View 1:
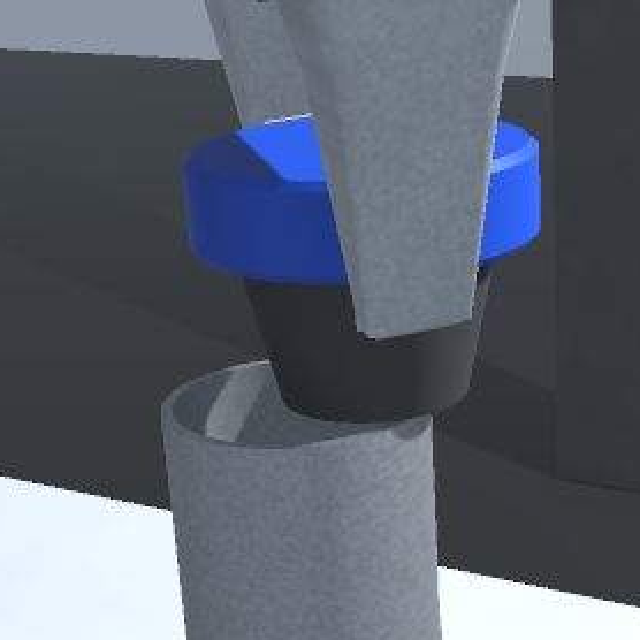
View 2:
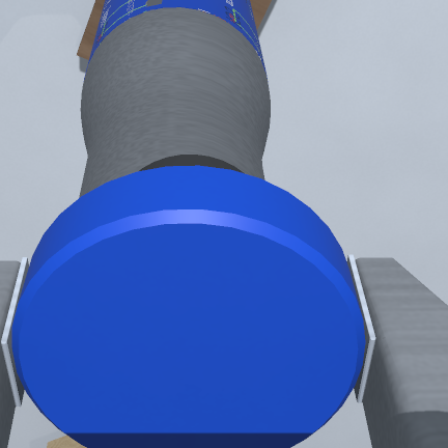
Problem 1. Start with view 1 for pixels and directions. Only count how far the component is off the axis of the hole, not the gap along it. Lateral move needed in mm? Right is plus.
-9.5 mm
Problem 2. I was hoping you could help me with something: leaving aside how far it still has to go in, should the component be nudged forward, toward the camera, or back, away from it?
back
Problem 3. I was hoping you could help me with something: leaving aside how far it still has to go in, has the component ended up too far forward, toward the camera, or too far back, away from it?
forward
